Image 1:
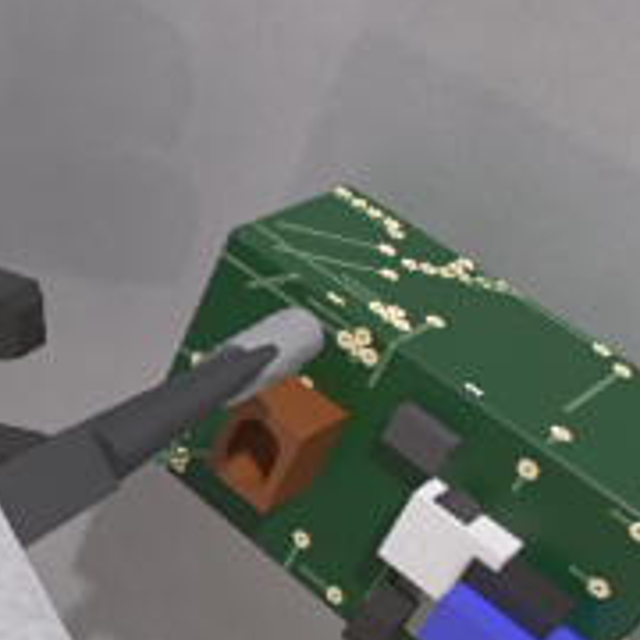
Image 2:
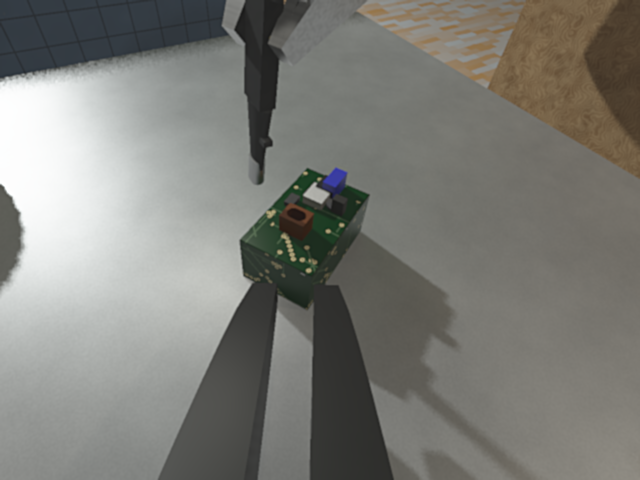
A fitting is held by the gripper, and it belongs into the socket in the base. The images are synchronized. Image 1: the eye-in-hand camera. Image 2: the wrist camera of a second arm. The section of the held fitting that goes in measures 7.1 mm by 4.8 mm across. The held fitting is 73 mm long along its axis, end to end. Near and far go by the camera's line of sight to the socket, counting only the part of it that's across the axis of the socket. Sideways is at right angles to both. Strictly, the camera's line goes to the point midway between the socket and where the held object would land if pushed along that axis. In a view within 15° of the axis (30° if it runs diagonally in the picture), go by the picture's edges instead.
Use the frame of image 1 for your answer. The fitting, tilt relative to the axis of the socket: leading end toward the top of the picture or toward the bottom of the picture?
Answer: Up

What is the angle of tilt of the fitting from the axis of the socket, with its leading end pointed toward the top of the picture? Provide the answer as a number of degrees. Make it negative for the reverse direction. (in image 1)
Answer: 3

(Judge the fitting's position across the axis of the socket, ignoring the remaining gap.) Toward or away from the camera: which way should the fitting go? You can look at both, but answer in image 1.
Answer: Away from the camera

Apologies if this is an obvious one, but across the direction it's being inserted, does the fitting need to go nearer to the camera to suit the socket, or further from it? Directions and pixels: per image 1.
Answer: further

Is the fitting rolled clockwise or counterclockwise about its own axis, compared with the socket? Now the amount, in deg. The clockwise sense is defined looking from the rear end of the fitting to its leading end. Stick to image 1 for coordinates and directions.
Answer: Clockwise, 30 degrees

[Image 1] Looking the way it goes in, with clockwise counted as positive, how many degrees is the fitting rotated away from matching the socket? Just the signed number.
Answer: +30

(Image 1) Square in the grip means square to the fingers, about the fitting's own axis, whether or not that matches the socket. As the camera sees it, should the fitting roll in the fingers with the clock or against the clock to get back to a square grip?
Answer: against the clock

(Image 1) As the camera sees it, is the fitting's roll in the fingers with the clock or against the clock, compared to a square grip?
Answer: with the clock
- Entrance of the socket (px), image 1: x=251, y=452
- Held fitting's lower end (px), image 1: x=292, y=336
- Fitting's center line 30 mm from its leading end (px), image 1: x=70, y=468
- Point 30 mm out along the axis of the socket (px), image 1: x=50, y=565
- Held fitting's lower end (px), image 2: x=256, y=179
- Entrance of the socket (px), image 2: x=296, y=214
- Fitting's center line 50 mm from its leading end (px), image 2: x=262, y=37
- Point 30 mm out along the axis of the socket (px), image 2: x=301, y=145
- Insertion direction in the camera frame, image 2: [-0.09, 0.64, 0.76]
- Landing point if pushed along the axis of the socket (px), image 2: x=256, y=193
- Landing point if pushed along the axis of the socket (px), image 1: x=334, y=316

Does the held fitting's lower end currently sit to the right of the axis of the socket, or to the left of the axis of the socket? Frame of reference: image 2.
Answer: Left
